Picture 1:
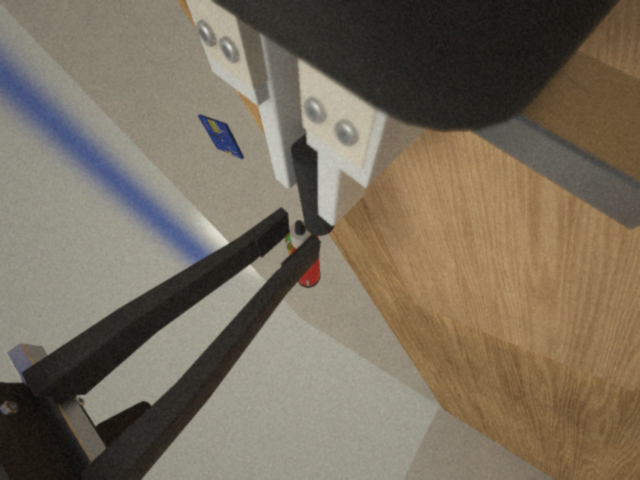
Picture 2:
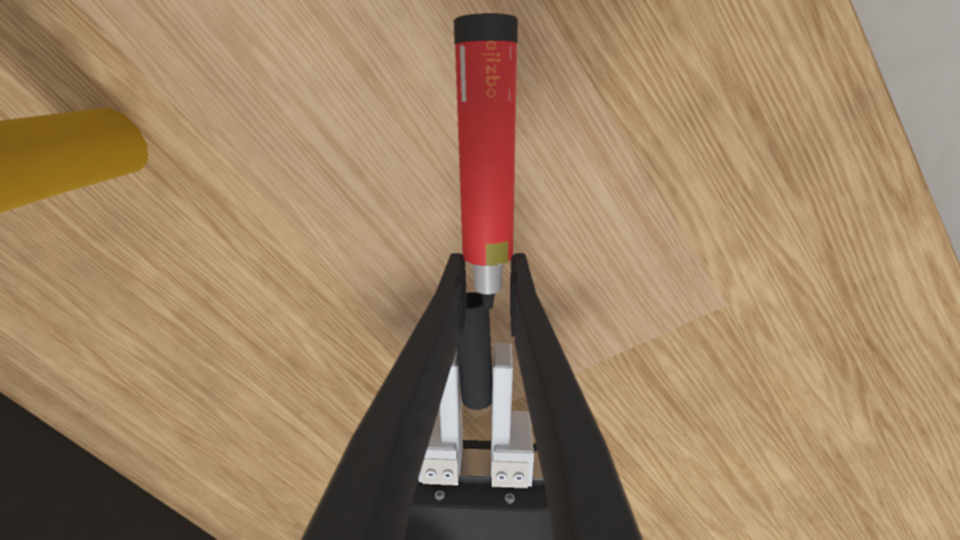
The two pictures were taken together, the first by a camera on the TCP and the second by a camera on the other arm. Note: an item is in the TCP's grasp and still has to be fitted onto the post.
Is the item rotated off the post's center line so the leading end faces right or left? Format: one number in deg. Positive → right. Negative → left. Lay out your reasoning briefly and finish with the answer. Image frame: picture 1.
Leading end at [319, 222]
50 mm back along its center line: [314, 153]
If it were straight, that would be at [318, 157]
The difference has a component of 3.6 px left
At about 2.99 px/mm, that's 3.6 / 2.99 = 1.2 mm
Its rear end leans asin(1.2 / 50) = 1° that way, so its leading end points right
=> 1
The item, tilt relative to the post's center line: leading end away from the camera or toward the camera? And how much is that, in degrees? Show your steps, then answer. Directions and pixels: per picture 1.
If it were straight, the item would be seen about 26° from end-on
It's seen about 27° from end-on
Its rear end leans 27 - 26 = 1° away from the camera, so its leading end points toward the camera
=> toward, 1 degree
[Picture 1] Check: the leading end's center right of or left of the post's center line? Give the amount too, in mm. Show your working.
Leading end at [319, 222], post at [298, 223]
Gap along the axis ≈ 0.4 mm
Pushed straight on, it lands at [319, 222]
Its miss has a component of 21.0 px right
Scale that way ≈ 2.02 px/mm
Offset = 21.0 / 2.02 = 10.4 mm
=> right, 10.4 mm
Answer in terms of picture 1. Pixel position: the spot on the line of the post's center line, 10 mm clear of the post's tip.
[297, 213]
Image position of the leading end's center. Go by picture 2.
[470, 299]
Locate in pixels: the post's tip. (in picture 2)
[488, 307]
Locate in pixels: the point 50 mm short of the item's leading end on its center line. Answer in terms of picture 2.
[477, 394]
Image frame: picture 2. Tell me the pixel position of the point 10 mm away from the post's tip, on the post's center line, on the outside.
[488, 328]
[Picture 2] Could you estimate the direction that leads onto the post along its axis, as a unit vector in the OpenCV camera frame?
[-0.02, -0.92, -0.40]
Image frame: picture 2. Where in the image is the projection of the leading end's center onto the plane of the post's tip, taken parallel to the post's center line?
[470, 298]
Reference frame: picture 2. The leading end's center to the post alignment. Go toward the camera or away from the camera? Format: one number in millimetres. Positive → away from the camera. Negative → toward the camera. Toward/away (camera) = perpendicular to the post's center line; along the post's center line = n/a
-7.6
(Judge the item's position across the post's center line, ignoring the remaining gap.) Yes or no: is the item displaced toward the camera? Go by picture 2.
No
